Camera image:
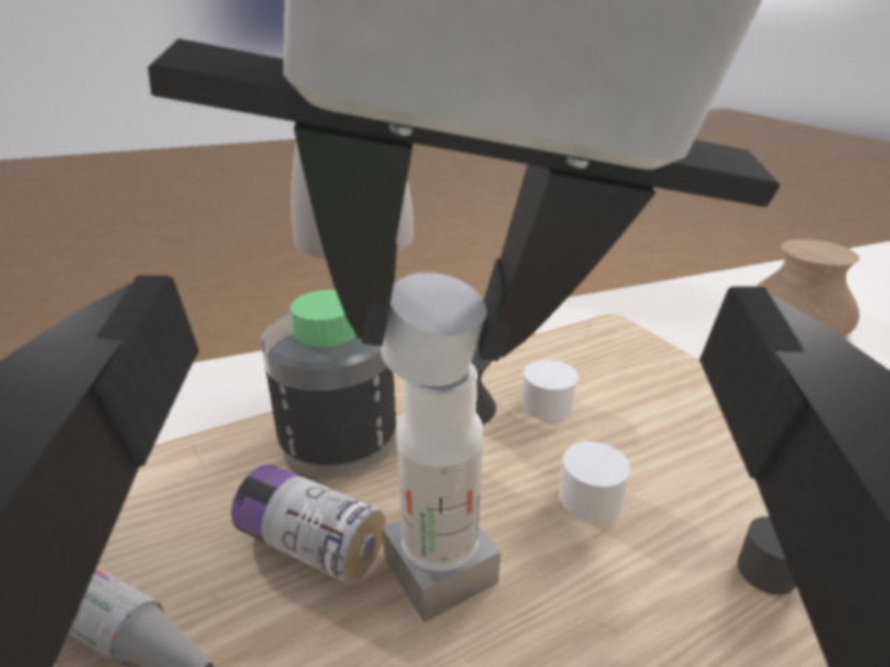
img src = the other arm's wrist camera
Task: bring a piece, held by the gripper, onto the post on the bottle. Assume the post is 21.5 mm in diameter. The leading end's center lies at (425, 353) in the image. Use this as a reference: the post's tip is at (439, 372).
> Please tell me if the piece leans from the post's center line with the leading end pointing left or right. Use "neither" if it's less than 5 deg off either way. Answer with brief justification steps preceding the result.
Leading end at (425, 353)
10 mm back along its center line: (432, 327)
If it were straight, that would be at (425, 322)
The difference has a component of 7.0 px right
At about 3.67 px/mm, that's 7.0 / 3.67 = 1.9 mm
Its top leans asin(1.9 / 10) = 11° that way, so its leading end points left
Answer: Left
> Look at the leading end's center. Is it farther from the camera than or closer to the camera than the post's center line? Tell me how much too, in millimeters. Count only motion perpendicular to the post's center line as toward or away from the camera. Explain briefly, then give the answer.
Leading end at (425, 353), post at (439, 372)
Gap along the axis ≈ 6.4 mm
Pushed straight on, it lands at (426, 372)
Its miss has a component of 0.4 px closer to the camera
Scale that way ≈ 1.91 px/mm
Offset = 0.4 / 1.91 = 0.2 mm
Answer: Closer, 0.2 mm
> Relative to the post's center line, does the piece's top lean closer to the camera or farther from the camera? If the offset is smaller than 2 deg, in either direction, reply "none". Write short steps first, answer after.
If it were straight, the piece would be seen about 59° from end-on
It's seen about 47° from end-on
Its top leans 59 - 47 = 12° closer to the camera, so its leading end points farther from the camera
Answer: Closer
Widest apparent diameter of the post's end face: 71 px
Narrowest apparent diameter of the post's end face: 39 px
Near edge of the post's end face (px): (440, 392)
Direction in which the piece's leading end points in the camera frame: [-0.20, 0.74, 0.65]
